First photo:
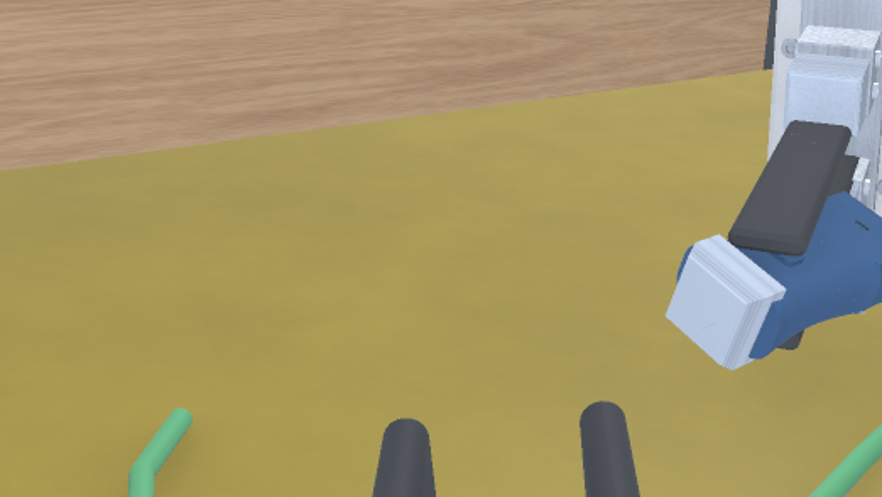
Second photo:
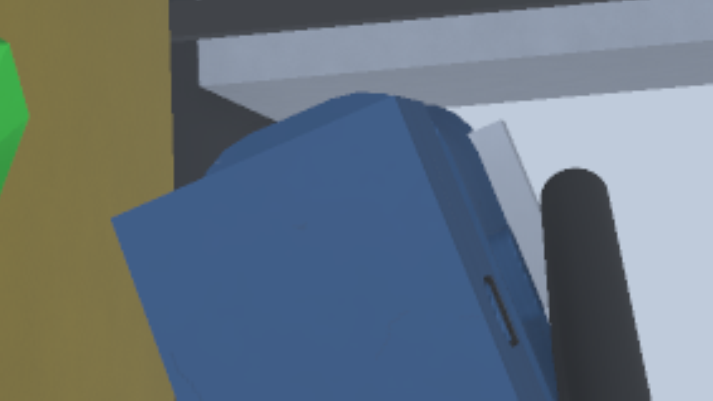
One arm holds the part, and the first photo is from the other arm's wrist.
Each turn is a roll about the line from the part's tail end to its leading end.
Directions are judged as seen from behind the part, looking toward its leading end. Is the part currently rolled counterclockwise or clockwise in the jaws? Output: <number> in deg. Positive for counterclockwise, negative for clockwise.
18

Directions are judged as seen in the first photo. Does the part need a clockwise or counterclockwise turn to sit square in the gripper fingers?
Counterclockwise
